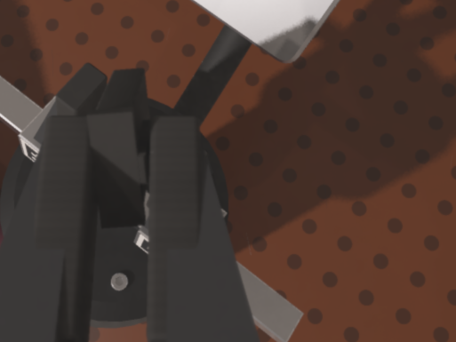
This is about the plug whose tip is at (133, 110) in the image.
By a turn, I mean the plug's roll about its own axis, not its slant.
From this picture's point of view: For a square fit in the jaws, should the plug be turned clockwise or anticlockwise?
Clockwise
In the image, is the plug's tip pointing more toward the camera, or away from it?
Away
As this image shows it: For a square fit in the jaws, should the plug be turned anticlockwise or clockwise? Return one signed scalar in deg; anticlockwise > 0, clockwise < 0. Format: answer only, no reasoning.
-5.2
